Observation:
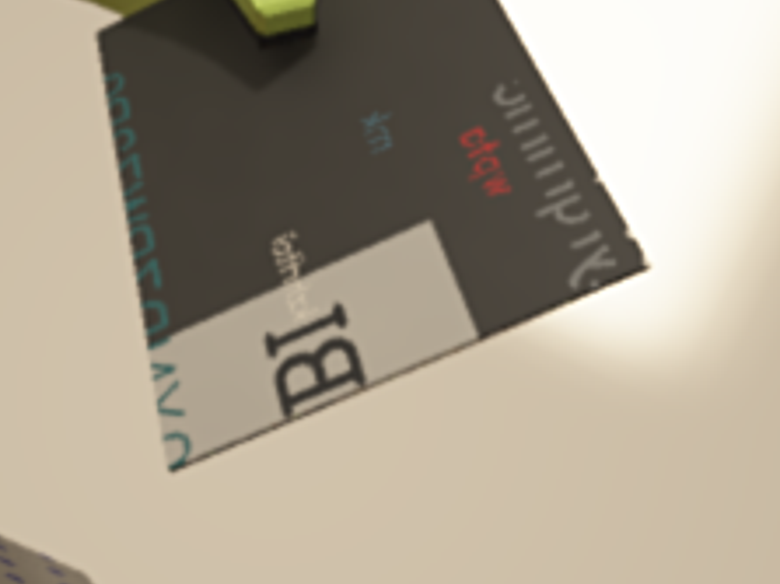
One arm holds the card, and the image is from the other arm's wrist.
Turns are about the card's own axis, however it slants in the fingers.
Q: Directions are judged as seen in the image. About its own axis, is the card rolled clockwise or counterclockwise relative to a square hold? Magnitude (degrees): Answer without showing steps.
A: 21° counterclockwise
